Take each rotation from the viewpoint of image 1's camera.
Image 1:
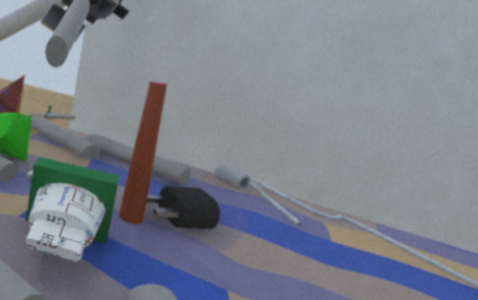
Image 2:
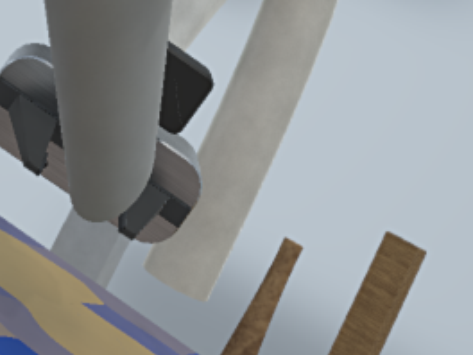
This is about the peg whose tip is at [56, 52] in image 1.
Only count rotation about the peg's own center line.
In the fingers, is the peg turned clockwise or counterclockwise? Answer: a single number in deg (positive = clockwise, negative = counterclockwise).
-30
